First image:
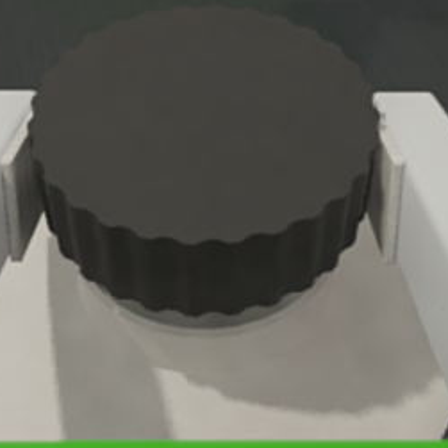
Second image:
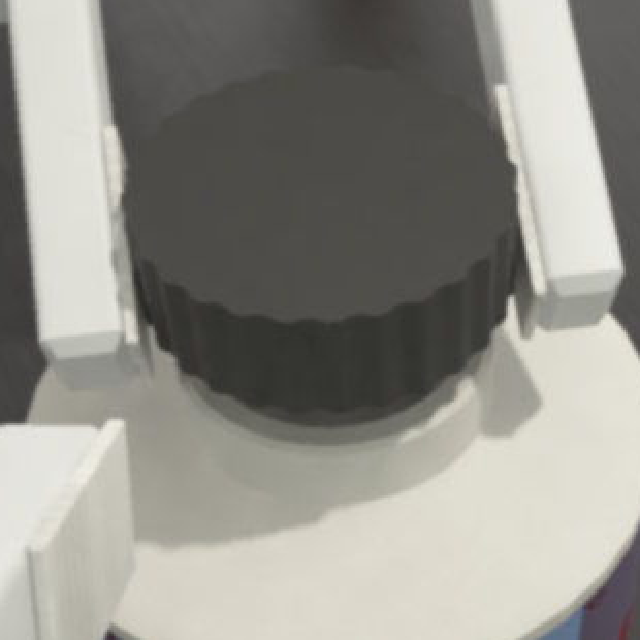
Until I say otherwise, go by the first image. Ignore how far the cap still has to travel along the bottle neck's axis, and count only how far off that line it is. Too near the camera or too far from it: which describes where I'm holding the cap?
Too near the camera.
